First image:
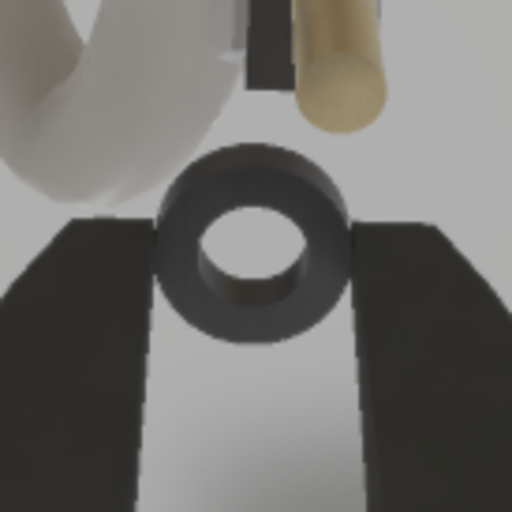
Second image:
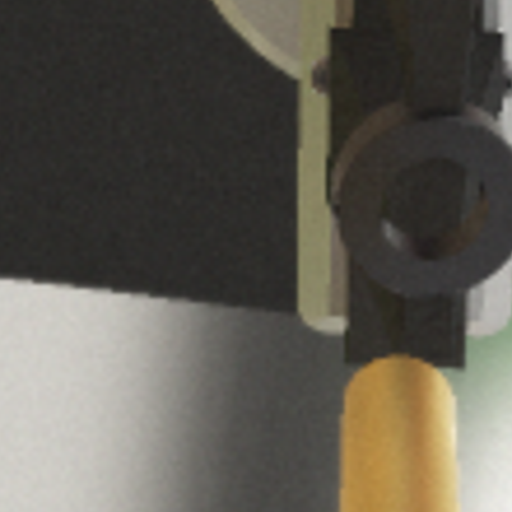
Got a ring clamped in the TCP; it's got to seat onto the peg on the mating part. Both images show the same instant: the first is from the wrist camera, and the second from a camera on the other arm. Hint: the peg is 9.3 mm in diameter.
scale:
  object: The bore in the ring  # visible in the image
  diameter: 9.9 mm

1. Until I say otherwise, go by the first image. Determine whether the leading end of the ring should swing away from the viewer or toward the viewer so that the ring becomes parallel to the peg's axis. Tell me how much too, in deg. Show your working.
If it were straight, the ring would be seen about 32° from end-on
It's seen about 26° from end-on
Its tail end leans 32 - 26 = 6° toward the viewer, so its leading end points away from the viewer
So: 6° toward

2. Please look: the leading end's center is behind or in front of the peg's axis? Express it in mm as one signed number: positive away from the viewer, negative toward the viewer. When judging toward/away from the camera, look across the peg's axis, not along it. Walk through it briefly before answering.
The first image: leading end at (253,231), peg at (341,93)
The second image: leading end at (433,209), peg at (398,405)
Let g be the gap along the axis, d the offset away from the first image's camera, and s the offset to the right in the first image
s ≈ -9.1 mm
In the first image it looks 11.7 mm out along the axis: 0.46 g + 0.88 d + 0.05 s = 11.7
In the second image it looks 3.5 mm across the axis (right is positive): 0.99 d - 0.11 s = 3.5
Solving: g = 21.6 mm, d = 2.5 mm
So: 2.5

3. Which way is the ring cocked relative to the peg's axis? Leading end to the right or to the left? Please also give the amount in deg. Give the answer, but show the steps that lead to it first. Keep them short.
Leading end at (253,231)
10 mm back along its center line: (253,282)
If it were straight, that would be at (253,292)
The difference has a component of 0.5 px to the right
At about 11.5 px/mm, that's 0.5 / 11.5 = 0.0 mm
Its tail end leans asin(0.0 / 10) = 0° that way
So: 0°

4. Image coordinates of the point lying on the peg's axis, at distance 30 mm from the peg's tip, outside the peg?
(355,254)

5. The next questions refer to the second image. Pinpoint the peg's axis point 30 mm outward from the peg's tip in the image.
(396,261)

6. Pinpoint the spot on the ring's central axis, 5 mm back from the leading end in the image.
(427,188)

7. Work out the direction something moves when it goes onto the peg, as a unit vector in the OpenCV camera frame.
[0.00, 0.52, -0.86]

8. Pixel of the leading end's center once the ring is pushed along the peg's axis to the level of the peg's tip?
(439,310)

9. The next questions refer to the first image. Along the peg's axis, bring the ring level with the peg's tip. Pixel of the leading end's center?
(253,118)

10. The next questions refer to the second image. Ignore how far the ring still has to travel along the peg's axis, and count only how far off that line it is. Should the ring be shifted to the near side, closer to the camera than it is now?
No

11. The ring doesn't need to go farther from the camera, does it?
Yes, it does.
